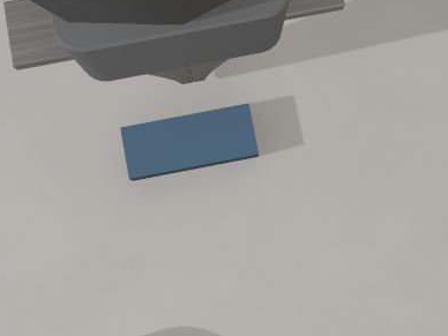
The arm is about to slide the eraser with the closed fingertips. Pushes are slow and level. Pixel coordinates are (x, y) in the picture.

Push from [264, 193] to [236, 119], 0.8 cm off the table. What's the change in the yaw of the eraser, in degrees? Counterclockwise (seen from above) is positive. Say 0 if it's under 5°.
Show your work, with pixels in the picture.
In the picture, it goes mostly up.
The center of mass is at [190, 142].
The push's line passes right of the center of mass.
Pushing up, right of the center of mass, turns it counterclockwise.
Answer: 34
